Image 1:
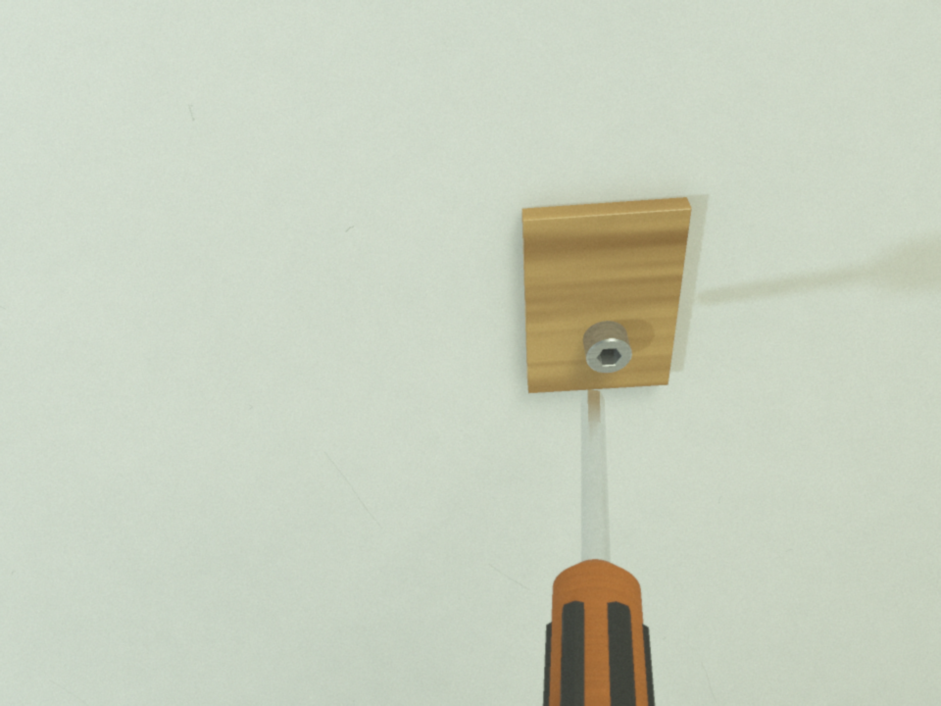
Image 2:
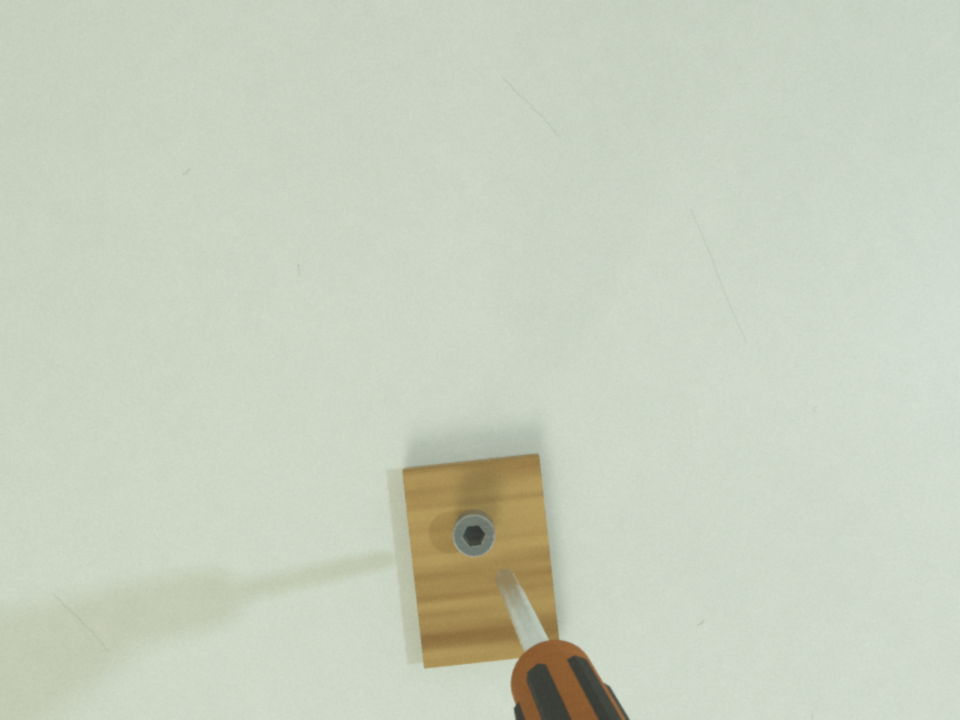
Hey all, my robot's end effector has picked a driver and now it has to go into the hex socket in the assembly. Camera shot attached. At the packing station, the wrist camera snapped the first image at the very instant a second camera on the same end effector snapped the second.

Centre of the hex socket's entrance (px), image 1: (609, 357)
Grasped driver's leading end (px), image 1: (592, 397)
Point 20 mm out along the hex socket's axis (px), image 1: (623, 421)
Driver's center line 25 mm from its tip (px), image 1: (594, 487)
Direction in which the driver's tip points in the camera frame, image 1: [0.11, -0.60, 0.80]
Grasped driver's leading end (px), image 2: (505, 578)
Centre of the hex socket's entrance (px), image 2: (473, 536)
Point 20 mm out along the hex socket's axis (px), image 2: (473, 557)
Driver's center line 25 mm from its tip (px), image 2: (526, 624)
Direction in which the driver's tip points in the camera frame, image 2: [-0.13, -0.08, 0.99]
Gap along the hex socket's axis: 18.0 mm
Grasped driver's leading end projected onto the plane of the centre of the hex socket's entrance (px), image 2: (502, 556)
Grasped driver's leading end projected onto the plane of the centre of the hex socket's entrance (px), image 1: (581, 339)
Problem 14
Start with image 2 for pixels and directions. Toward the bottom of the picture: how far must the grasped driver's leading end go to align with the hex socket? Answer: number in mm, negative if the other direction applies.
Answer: -5.0
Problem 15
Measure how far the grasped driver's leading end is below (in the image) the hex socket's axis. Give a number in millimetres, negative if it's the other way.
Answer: 5.0
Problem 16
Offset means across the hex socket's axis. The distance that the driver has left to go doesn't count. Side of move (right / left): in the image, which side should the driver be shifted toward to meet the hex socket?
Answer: Left
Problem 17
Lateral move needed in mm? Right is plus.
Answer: -6.9 mm
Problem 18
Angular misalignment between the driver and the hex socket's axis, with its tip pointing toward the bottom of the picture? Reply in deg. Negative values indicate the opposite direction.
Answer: -4
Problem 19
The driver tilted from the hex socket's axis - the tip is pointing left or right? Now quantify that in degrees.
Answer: 7 deg left
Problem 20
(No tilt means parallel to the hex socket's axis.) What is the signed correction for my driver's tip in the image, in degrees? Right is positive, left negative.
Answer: 7°
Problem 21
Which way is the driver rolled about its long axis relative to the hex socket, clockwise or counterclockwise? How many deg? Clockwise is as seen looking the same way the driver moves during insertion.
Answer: 4 deg clockwise
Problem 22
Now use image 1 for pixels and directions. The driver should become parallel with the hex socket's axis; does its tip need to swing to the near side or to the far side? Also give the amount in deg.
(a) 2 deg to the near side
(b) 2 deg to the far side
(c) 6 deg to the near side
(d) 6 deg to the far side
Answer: c
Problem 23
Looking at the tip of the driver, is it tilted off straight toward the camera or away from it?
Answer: Away
